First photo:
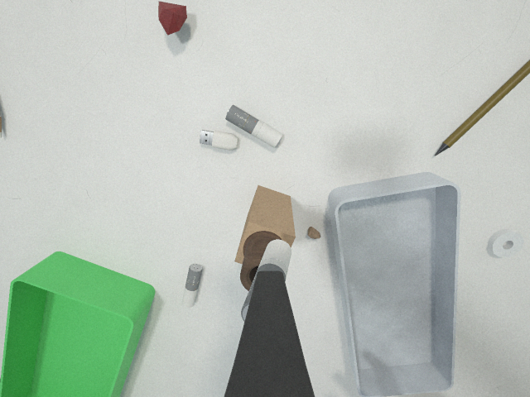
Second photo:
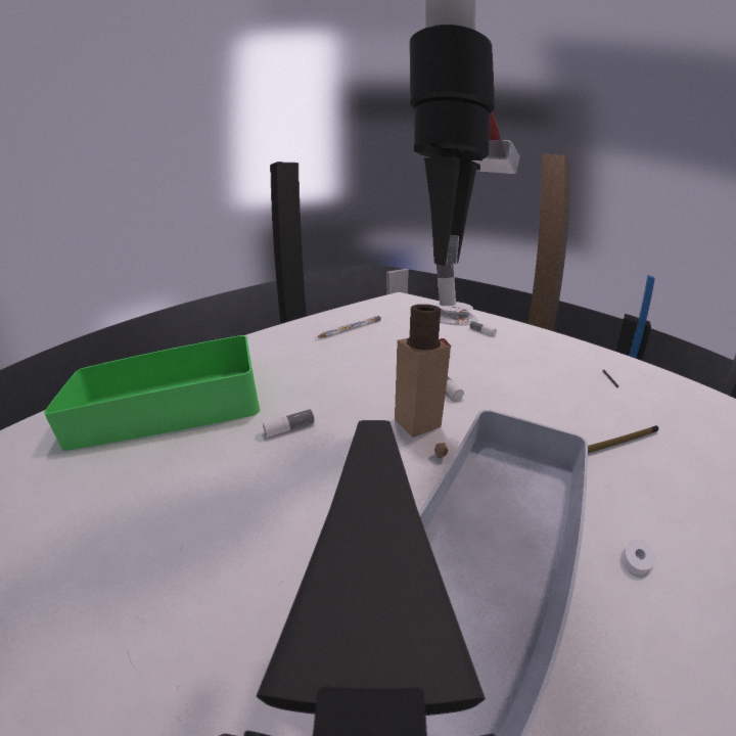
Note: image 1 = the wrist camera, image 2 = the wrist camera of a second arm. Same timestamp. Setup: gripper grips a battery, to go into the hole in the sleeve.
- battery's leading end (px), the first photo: [278, 250]
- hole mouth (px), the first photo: [261, 278]
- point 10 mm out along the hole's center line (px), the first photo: [260, 289]
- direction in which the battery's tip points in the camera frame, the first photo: [0.21, -0.33, 0.92]
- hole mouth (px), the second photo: [425, 307]
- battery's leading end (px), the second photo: [447, 304]
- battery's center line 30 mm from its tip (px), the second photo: [445, 270]
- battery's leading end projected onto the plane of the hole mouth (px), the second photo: [447, 306]
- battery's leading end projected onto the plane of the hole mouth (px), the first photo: [278, 249]
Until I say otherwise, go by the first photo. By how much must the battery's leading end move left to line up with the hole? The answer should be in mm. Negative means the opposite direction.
+9.2
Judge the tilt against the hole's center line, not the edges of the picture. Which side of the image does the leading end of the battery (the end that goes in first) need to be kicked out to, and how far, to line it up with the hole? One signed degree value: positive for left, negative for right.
9°
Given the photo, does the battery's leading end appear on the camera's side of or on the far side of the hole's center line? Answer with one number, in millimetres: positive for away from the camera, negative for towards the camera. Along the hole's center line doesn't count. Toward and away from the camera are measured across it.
-19.8
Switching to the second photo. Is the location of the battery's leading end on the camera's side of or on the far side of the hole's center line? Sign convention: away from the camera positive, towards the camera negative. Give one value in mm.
+11.2
